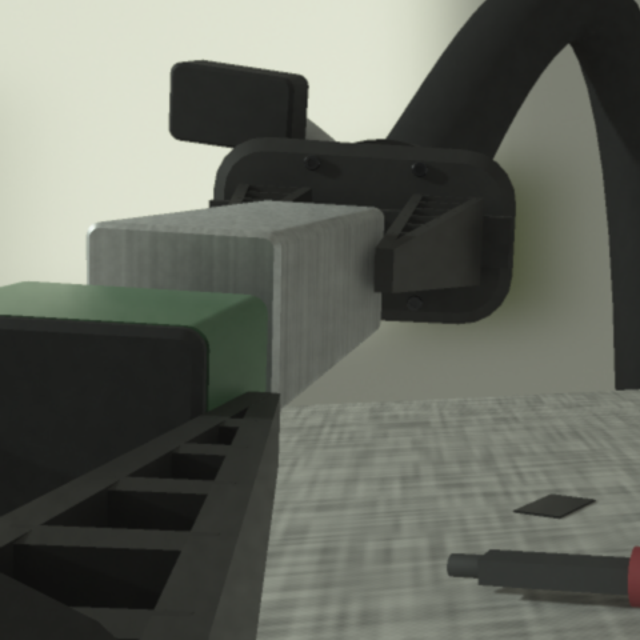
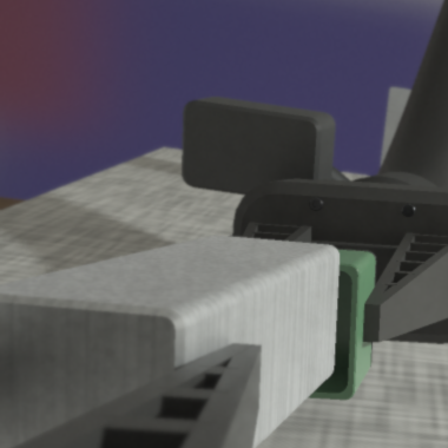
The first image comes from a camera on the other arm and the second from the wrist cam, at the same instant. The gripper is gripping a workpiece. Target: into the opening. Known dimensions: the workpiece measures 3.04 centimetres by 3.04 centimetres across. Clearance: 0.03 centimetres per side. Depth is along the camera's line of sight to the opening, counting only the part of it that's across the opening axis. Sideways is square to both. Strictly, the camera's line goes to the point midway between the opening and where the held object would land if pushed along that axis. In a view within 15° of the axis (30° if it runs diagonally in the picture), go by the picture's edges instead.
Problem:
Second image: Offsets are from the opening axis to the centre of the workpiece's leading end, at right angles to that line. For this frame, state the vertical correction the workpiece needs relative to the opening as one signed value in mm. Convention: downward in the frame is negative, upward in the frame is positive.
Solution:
-9.1 mm
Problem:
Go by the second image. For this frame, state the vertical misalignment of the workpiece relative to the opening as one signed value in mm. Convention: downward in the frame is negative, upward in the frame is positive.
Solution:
+9.1 mm
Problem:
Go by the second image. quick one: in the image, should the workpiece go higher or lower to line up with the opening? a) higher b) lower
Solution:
b
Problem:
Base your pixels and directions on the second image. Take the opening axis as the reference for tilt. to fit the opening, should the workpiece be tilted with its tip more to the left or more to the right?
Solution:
left
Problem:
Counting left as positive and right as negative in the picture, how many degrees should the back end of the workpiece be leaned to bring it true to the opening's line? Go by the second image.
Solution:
-3°
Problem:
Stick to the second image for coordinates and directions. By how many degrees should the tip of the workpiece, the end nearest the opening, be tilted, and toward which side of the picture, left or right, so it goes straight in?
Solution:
3° to the left
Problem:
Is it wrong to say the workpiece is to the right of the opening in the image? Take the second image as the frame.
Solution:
No
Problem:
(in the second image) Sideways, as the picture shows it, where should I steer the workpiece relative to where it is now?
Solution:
Further left
